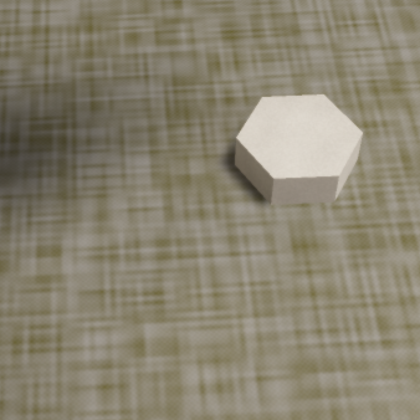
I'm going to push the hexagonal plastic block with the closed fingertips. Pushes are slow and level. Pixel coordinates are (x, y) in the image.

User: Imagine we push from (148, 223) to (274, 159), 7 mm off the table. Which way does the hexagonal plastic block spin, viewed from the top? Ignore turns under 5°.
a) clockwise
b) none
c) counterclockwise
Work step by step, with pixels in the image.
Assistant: In the image, it goes mostly right.
The center of mass is at (297, 148).
The push's line passes through the center of mass.
Pushing right, through the center of mass, slides it with almost no turn.
Answer: b
